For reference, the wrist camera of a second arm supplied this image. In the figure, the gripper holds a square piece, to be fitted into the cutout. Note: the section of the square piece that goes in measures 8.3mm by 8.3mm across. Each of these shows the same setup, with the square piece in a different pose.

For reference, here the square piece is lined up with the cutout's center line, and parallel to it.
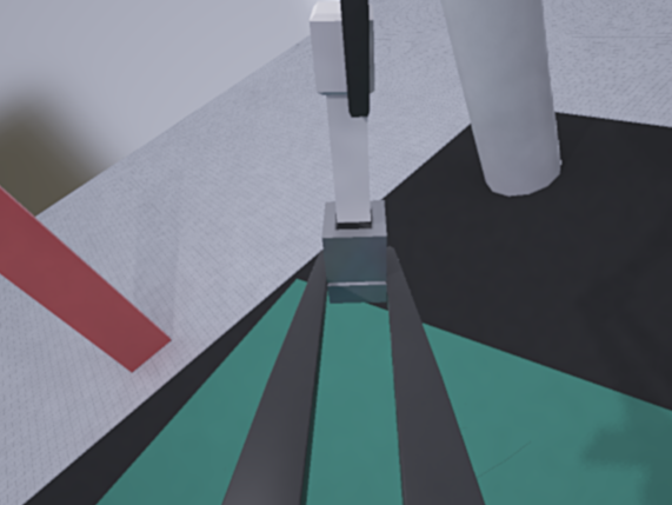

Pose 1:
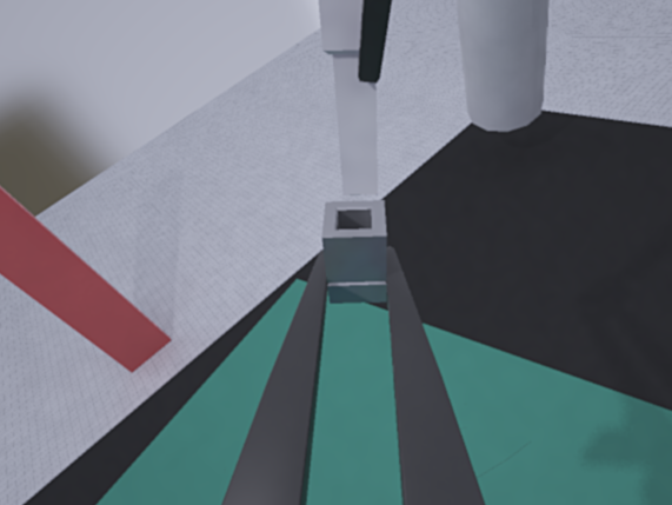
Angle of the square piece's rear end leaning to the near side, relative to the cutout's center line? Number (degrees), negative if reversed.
0

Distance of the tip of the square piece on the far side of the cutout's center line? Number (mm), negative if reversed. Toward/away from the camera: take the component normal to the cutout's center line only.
0.0

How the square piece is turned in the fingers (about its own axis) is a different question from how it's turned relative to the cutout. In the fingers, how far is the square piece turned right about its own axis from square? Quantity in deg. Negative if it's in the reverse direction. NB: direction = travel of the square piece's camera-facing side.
0

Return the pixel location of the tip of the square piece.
[360, 186]

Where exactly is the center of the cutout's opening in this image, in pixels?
[354, 217]

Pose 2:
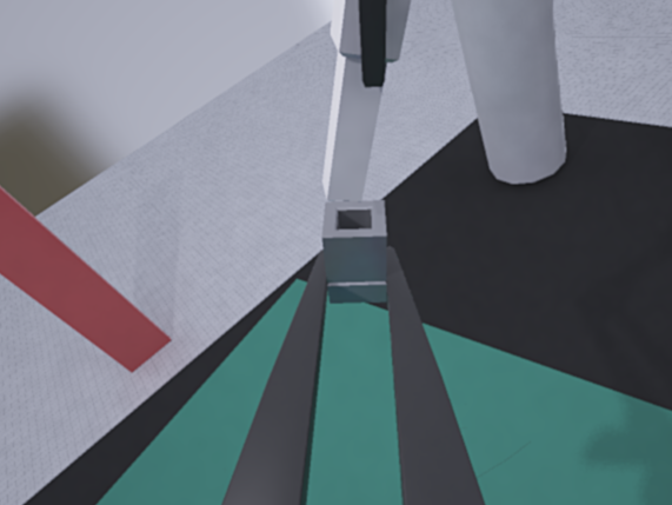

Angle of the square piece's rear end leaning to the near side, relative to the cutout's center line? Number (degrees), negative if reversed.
0

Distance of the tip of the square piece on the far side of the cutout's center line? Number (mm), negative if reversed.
-2.3

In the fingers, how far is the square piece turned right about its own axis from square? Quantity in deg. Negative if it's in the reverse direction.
10

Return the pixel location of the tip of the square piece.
[341, 191]

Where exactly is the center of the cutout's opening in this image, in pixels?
[354, 217]

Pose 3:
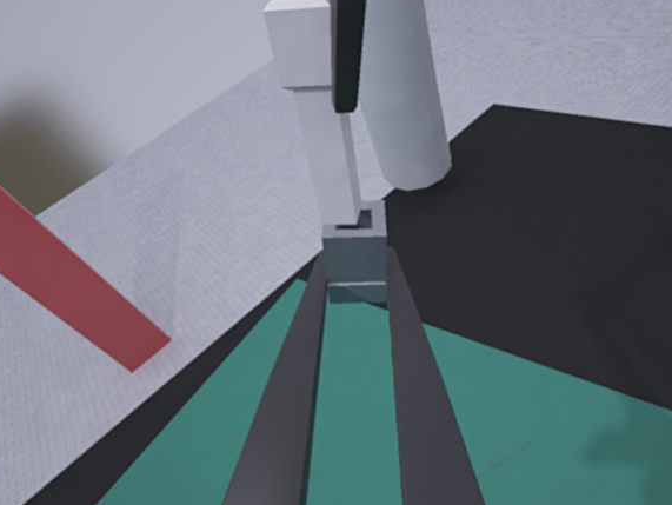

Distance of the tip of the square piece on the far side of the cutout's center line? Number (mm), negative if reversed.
-5.4

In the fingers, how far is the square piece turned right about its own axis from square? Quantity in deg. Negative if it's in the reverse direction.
-24

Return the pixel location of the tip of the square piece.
[342, 214]

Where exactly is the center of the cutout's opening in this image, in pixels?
[354, 217]

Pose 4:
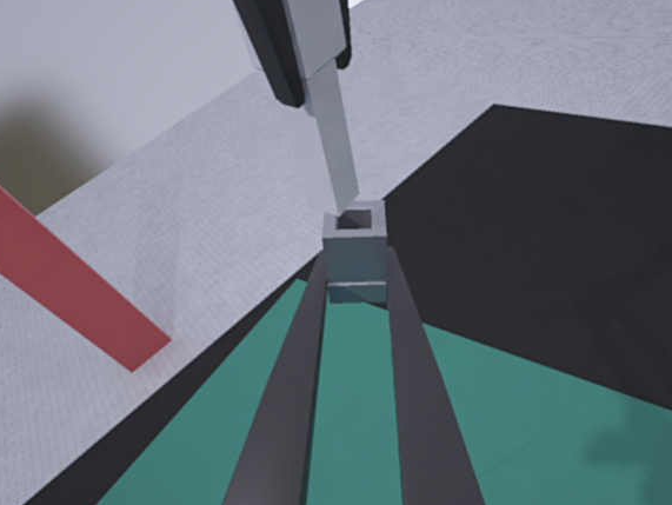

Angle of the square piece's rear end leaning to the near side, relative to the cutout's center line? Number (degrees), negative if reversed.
8

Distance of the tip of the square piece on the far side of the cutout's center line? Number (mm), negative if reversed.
-8.4

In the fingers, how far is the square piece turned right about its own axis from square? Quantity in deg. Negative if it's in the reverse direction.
0

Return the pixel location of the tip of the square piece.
[334, 200]

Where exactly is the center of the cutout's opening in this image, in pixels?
[354, 217]

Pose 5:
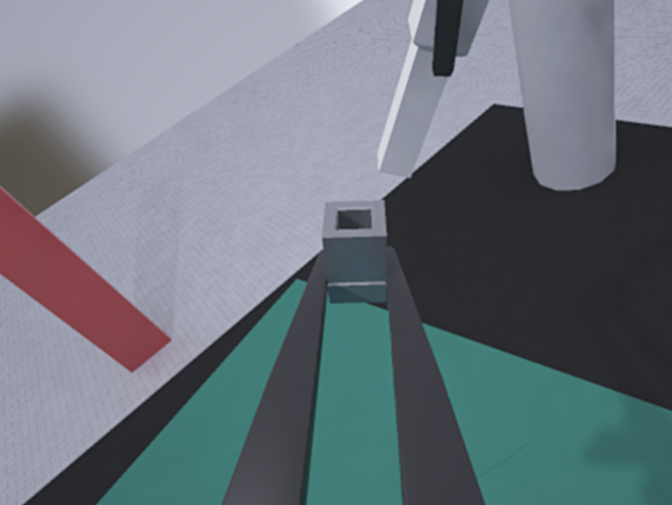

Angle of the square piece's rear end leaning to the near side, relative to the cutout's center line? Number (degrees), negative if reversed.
7

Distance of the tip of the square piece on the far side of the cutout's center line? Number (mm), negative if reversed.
9.3

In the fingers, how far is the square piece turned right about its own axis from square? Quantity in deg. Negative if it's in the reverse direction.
8

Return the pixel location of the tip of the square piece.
[393, 165]

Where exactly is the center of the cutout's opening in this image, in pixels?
[354, 217]

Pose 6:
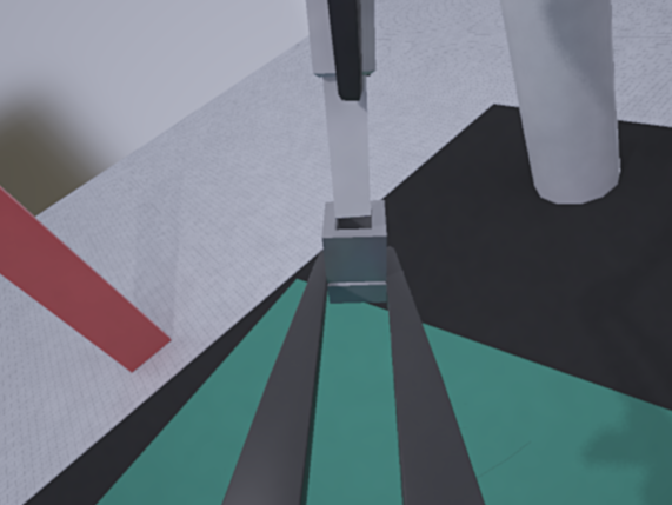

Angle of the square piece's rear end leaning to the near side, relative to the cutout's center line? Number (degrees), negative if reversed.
-2

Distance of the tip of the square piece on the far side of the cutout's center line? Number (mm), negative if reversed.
-4.9

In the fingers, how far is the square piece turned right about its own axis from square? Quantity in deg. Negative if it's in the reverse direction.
14

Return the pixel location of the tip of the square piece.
[351, 207]

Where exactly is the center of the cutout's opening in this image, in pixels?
[354, 217]
